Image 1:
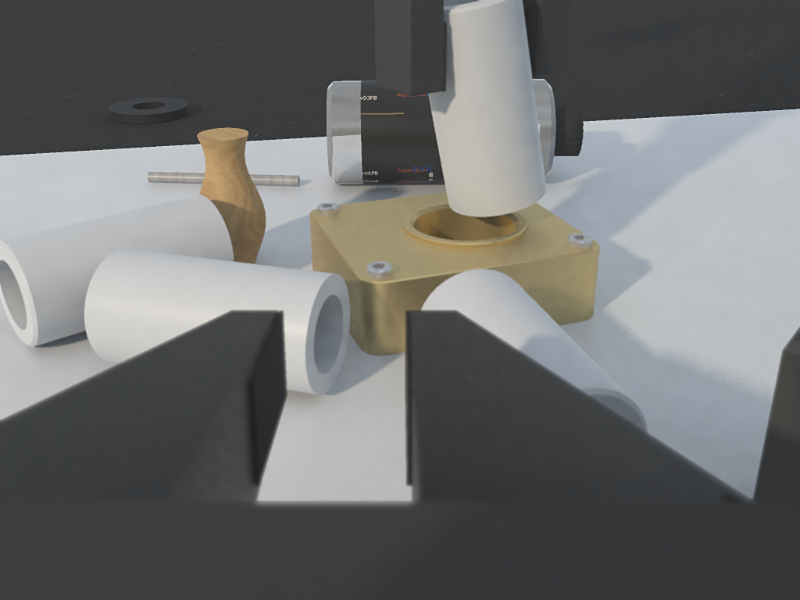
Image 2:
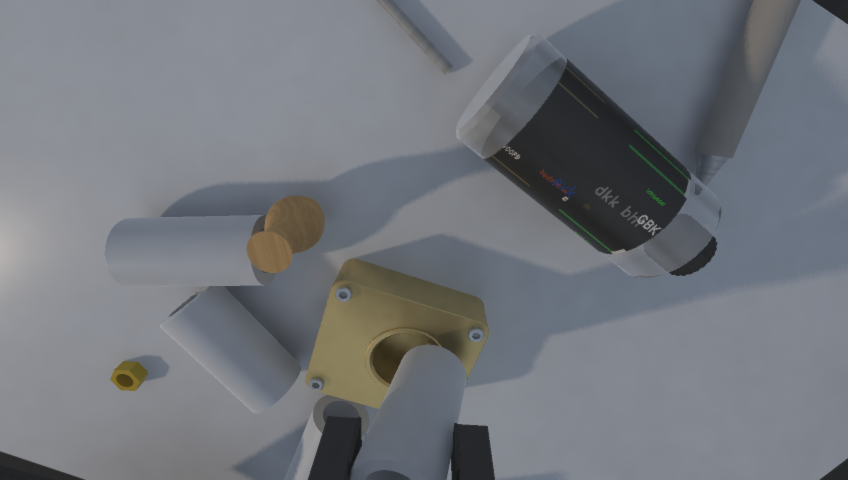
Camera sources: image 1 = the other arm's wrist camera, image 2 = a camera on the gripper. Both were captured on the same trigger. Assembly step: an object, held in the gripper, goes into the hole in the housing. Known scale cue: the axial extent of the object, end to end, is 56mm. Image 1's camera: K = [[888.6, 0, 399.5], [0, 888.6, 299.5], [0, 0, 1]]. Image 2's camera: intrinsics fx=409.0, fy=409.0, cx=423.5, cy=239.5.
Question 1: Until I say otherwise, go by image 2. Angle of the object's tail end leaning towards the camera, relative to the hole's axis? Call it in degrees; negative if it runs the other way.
3

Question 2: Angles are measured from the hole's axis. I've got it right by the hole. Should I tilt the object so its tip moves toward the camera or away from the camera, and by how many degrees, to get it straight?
Tip toward the camera, 3°

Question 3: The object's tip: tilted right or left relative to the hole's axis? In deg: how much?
right, 11°

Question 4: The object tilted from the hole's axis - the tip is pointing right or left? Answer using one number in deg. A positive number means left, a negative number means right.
-11
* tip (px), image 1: (497, 195)
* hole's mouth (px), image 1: (464, 220)
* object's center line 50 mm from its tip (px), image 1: (469, 18)
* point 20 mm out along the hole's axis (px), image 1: (466, 151)
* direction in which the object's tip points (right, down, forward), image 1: [0.20, 0.86, 0.48]
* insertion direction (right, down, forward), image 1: [0.01, 0.91, 0.42]
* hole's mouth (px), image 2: (405, 363)
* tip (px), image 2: (432, 374)
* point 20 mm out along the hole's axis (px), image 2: (401, 398)
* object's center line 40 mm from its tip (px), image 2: (407, 451)
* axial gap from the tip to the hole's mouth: 5 mm
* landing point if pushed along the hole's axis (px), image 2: (432, 365)
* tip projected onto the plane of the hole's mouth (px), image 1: (496, 212)

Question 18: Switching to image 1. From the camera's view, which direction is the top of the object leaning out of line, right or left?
Left

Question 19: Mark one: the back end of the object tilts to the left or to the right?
left
